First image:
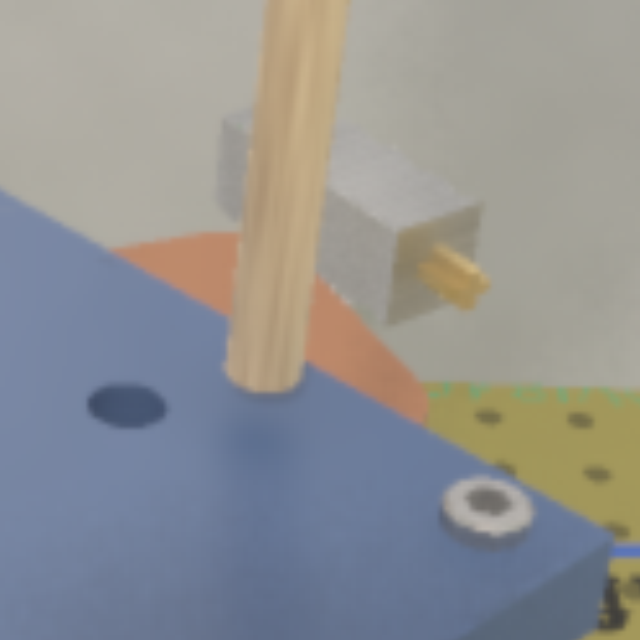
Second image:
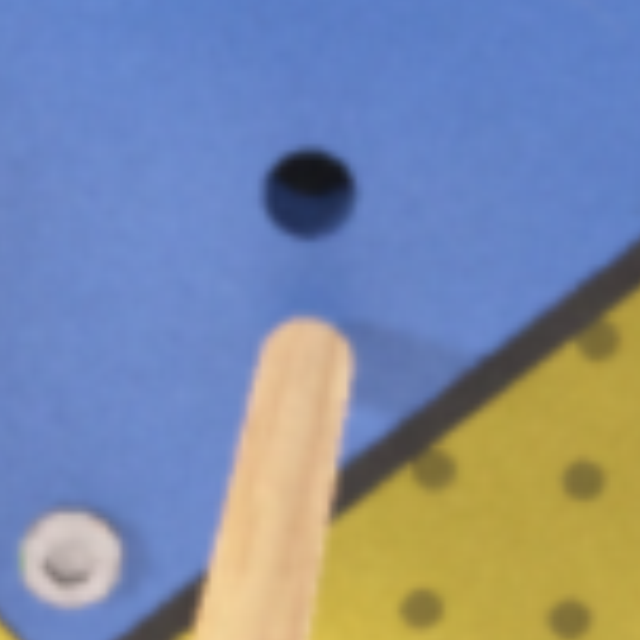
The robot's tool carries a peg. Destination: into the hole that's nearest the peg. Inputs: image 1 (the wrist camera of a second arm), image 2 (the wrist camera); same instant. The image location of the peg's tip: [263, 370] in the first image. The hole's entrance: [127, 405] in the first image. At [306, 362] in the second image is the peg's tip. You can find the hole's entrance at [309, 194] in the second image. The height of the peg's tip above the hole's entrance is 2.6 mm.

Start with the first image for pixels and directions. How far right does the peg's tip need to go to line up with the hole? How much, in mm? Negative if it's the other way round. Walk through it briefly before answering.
Tip at [263, 370], hole at [127, 405]
Gap along the axis ≈ 2.6 mm
Pushed straight in, it lands at [259, 405]
Its miss has a component of 131.9 px right
Scale that way ≈ 16.15 px/mm
Offset = 131.9 / 16.15 = 8.2 mm
Final answer: -8.2
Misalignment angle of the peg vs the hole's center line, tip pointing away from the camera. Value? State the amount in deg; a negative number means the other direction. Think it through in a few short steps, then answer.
If it were straight, the peg would be seen about 57° from end-on
It's seen about 55° from end-on
Its rear end leans 57 - 55 = 2° closer to the camera, so its tip points farther from the camera
Final answer: +2
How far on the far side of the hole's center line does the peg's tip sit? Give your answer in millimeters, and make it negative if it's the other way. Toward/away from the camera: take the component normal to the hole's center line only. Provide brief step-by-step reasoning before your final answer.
The first image: tip at [263, 370], hole at [127, 405]
The second image: tip at [306, 362], hole at [309, 194]
Let g be the gap along the axis, d the offset away from the first image's camera, and s the offset to the right in the first image
s ≈ 8.2 mm
In the first image it looks 2.8 mm out along the axis: 0.83 g + 0.56 d - 0.02 s = 2.8
In the second image it looks 0.7 mm across the axis (right is positive): 1.0 d - 0.09 s = 0.7
Solving: g = 2.6 mm, d = 1.4 mm
Final answer: +1.4
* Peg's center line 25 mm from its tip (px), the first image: [306, 9]
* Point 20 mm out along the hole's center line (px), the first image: [149, 119]
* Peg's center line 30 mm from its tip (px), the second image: [257, 607]
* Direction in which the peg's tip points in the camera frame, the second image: [0.00, -0.23, 0.97]
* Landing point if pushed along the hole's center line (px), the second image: [307, 345]
